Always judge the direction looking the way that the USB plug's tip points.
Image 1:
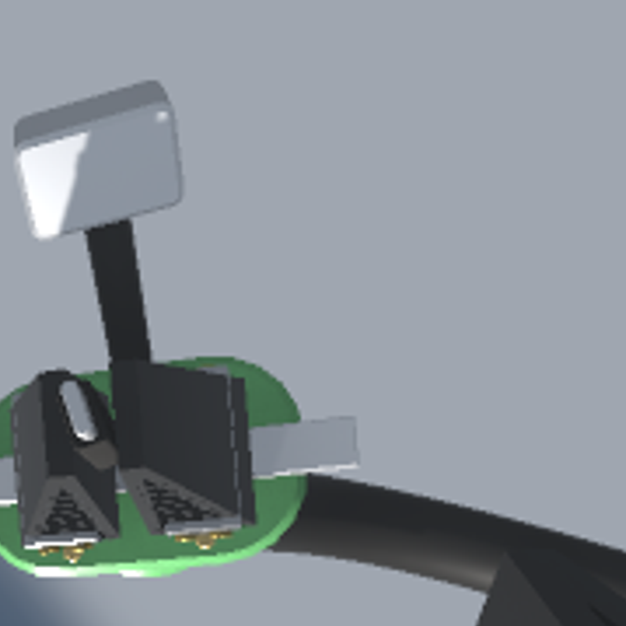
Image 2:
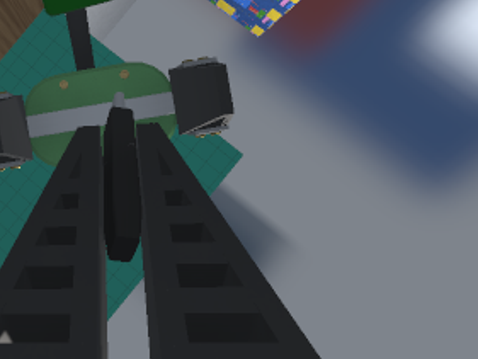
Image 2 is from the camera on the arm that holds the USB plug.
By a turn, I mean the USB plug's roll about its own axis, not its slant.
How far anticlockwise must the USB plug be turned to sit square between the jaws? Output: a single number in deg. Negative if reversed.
14
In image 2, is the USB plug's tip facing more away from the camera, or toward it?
Away
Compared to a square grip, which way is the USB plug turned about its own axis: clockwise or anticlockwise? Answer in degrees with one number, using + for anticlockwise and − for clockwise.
-14
